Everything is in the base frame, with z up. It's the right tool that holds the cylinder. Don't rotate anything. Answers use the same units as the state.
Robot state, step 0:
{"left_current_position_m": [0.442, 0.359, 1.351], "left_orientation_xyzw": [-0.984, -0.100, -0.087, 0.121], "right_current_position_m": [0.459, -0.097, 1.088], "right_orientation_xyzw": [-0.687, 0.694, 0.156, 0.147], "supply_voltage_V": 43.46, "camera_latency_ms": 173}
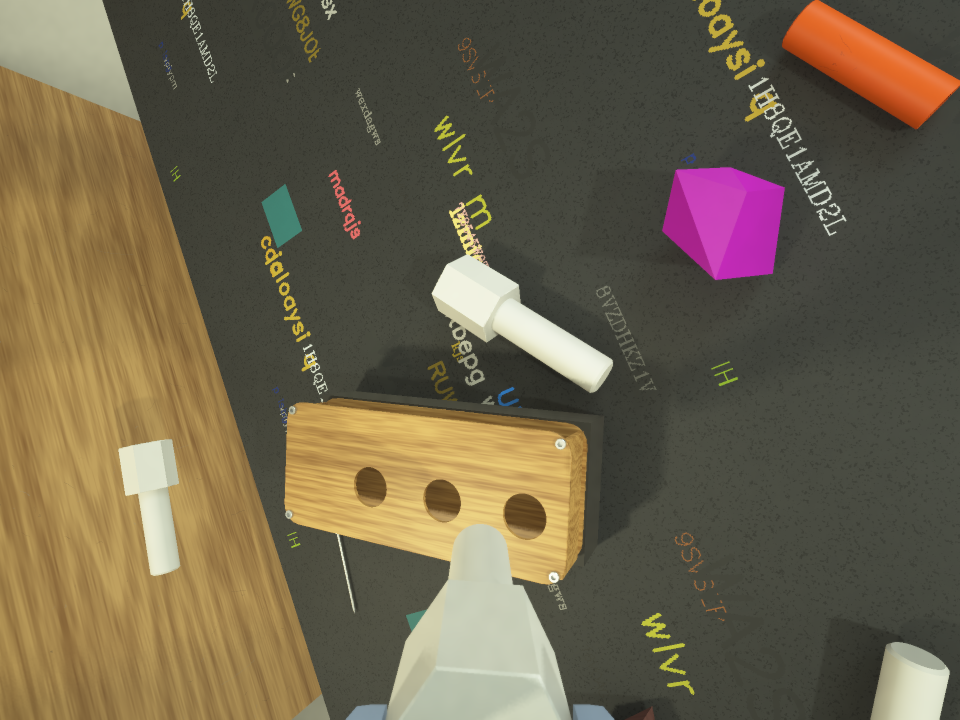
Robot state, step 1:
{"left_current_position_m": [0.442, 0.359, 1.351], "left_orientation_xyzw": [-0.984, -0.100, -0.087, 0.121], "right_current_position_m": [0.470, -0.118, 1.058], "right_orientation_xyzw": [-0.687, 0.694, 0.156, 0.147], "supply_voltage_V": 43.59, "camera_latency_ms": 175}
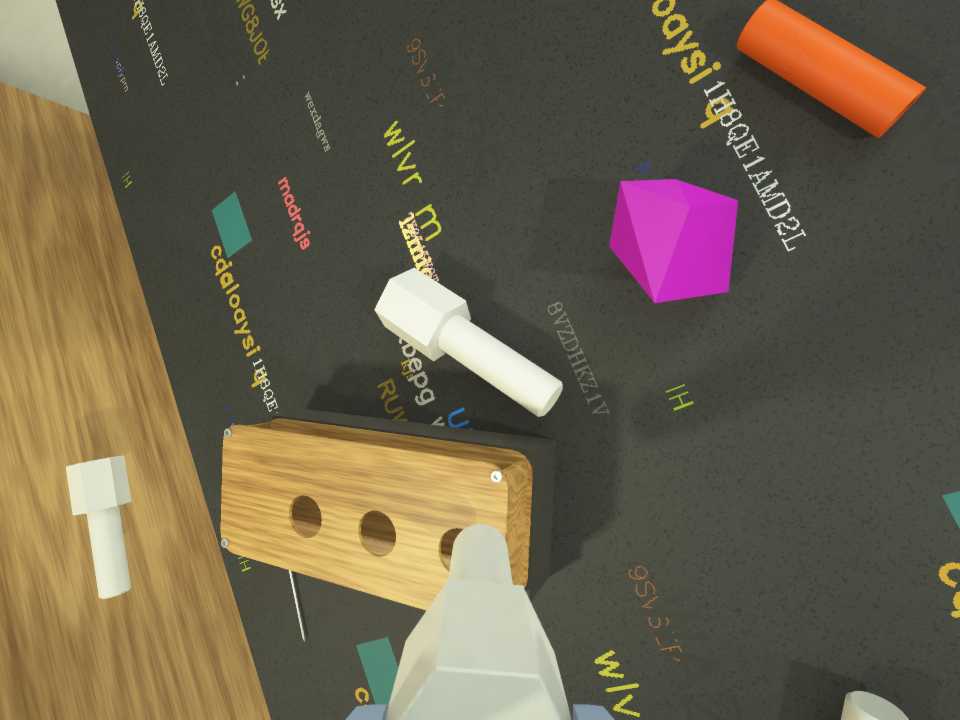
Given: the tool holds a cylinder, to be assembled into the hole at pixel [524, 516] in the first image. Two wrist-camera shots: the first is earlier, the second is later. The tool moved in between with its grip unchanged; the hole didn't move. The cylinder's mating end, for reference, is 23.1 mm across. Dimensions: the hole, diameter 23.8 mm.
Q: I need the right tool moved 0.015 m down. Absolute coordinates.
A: [0.470, -0.118, 1.043]
